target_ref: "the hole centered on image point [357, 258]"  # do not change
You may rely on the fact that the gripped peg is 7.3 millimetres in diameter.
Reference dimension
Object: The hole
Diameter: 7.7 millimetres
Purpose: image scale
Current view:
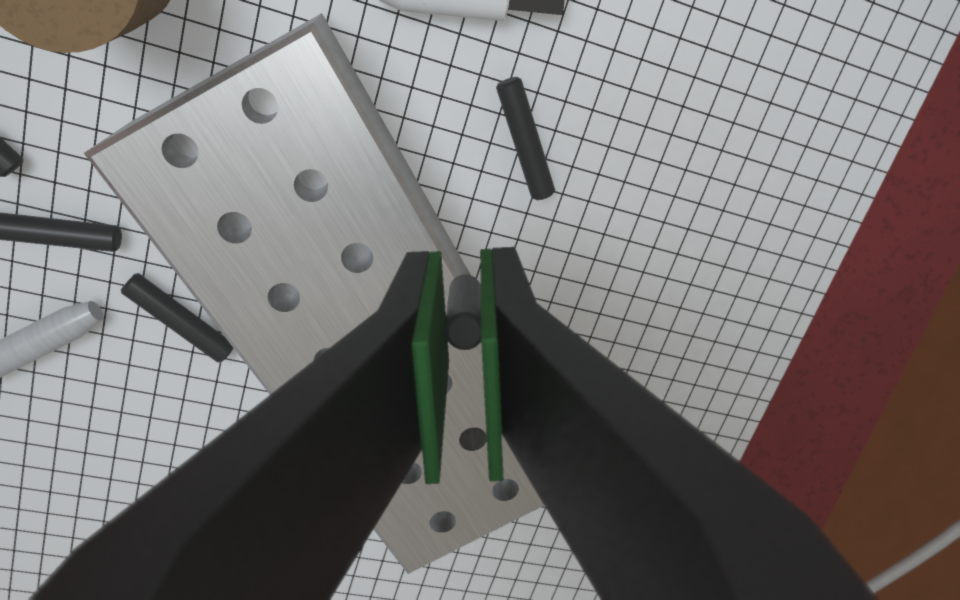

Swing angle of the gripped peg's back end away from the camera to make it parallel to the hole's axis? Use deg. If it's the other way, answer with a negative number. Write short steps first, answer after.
If it were straight, the gripped peg would be seen about 24° from end-on
It's seen about 13° from end-on
Its back end leans 24 - 13 = 11° toward the camera, so its tip points away from the camera
Answer: 11
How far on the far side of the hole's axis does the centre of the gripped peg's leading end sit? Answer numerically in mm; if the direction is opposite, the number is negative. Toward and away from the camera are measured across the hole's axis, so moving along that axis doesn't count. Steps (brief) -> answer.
Tip at x=465, y=289, hole at x=357, y=258
Gap along the axis ≈ 17.6 mm
Pushed straight in, it lands at x=456, y=261
Its miss has a component of 17.4 px away from the camera
Scale that way ≈ 3.88 px/mm
Offset = 17.4 / 3.88 = 4.5 mm
Answer: 4.5
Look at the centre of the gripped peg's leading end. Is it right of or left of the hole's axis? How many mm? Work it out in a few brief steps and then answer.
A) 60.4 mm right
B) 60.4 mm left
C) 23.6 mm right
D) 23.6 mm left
Tip at x=465, y=289, hole at x=357, y=258
Gap along the axis ≈ 17.6 mm
Pushed straight in, it lands at x=456, y=261
Its miss has a component of 97.9 px right
Scale that way ≈ 4.15 px/mm
Offset = 97.9 / 4.15 = 23.6 mm
Answer: C
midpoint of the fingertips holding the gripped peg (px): x=464, y=306
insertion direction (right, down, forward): [-0.14, -0.40, 0.91]
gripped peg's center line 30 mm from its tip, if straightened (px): x=484, y=351
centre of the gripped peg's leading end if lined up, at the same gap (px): x=356, y=286
